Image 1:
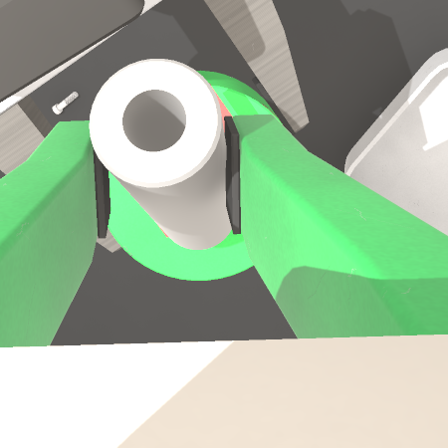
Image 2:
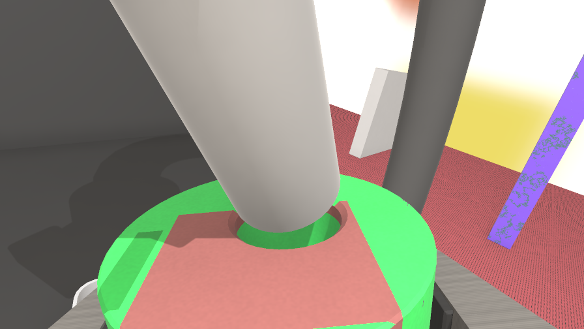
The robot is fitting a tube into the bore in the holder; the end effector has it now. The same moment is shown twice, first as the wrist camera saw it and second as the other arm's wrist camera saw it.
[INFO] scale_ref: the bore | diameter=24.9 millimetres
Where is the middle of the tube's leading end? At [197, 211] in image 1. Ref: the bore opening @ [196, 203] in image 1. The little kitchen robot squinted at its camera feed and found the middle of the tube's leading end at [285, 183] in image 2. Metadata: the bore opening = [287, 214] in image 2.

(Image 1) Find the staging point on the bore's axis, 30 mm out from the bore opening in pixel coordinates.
[201, 237]

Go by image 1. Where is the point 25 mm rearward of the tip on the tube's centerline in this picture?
[191, 198]

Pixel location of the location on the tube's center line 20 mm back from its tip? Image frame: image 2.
[261, 116]

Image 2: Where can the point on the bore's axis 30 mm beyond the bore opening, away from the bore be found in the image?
[277, 81]

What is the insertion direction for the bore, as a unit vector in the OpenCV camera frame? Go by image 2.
[0.07, 0.93, 0.35]

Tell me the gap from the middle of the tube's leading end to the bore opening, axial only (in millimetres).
7.8

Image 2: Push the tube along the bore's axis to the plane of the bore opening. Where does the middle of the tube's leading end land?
[287, 214]

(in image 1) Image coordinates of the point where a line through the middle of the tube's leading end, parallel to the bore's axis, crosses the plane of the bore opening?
[196, 202]

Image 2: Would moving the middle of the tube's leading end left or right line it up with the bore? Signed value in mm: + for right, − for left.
0.0

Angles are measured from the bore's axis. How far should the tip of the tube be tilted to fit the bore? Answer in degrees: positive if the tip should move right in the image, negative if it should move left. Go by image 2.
-9.7°

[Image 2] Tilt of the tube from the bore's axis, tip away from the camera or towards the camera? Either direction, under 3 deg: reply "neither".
away

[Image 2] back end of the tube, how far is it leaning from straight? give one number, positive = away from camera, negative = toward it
-27.8°

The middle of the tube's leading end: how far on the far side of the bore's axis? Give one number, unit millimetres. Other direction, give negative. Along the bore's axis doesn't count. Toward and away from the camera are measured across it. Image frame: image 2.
0.0

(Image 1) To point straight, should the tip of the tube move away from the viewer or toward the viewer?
toward
